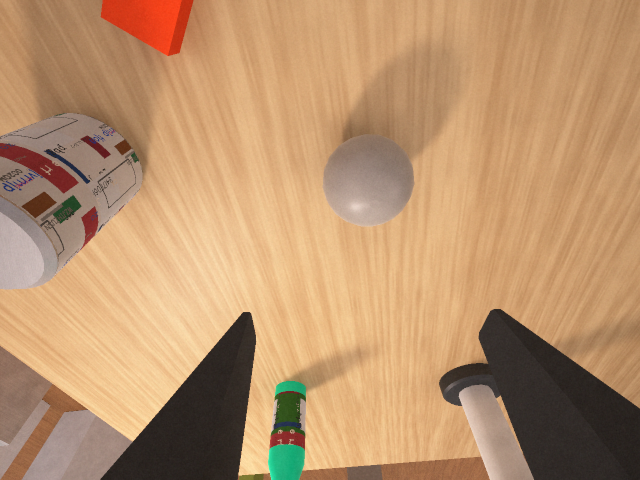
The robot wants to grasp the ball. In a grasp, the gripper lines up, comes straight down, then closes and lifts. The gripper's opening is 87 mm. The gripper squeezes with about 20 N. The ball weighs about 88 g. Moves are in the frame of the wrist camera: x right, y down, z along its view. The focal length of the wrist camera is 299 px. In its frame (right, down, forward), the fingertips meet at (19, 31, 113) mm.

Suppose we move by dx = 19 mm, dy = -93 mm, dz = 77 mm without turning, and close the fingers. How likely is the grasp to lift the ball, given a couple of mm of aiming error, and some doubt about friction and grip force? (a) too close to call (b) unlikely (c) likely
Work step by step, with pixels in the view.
Open fingertips: (310, 142) and (447, 141)
Their height above the table: 45 mm
Way in: clear.
The fingers overlap it by 8 mm from their tips.
They only catch its edge, so the first finger pushes it aside.
Answer: b

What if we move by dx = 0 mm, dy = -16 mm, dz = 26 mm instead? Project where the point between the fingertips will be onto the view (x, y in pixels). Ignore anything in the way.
(360, 272)

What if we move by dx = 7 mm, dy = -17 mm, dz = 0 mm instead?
(387, 279)

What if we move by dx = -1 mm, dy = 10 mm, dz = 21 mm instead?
(358, 333)

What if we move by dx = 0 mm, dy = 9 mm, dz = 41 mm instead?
(356, 318)
